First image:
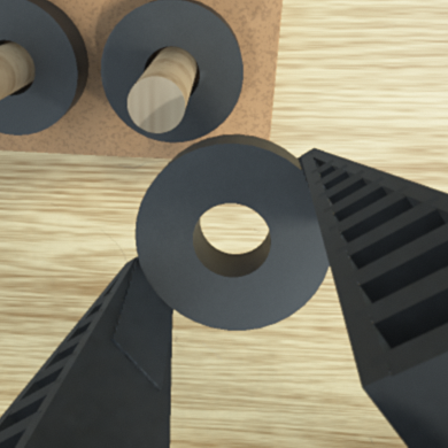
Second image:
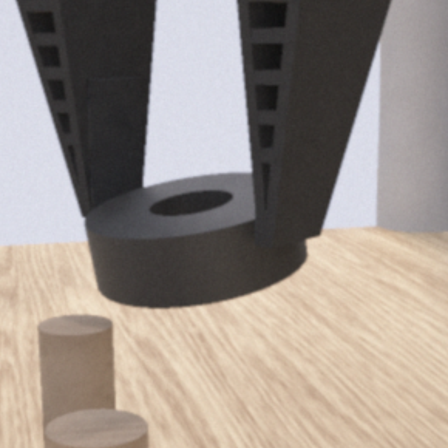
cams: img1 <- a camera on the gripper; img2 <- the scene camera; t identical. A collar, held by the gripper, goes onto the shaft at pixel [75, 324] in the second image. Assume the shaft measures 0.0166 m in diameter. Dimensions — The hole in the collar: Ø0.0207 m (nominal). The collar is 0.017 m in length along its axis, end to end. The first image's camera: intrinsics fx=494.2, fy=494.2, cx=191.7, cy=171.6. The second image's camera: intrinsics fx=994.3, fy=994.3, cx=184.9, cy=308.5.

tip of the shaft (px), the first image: (156,105)
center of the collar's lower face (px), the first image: (234,221)
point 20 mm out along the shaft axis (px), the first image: (145,126)
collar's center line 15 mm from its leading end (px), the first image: (231,238)
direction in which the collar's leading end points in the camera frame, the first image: [0.14, -0.22, 0.97]
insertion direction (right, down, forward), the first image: [0.06, -0.38, 0.92]
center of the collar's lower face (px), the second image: (202,267)
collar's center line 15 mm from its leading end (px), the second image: (192,209)
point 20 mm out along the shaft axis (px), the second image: (71,234)
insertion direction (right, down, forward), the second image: [0.01, 0.96, 0.26]
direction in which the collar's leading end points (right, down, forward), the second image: [0.16, 0.92, 0.36]
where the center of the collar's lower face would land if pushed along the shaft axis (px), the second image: (202,290)
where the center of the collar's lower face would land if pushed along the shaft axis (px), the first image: (234,212)
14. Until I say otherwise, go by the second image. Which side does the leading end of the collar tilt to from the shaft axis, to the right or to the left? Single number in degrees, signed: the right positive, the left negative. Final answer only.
9
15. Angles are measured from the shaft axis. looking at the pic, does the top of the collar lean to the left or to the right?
left
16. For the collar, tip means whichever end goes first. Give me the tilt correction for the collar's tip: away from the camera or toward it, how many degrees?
Toward the camera, 6°
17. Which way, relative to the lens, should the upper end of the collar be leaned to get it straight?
Away from the lens
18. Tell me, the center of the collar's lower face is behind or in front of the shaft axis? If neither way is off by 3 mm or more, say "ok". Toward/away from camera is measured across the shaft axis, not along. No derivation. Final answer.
behind
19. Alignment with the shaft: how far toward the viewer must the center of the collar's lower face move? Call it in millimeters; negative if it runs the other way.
28
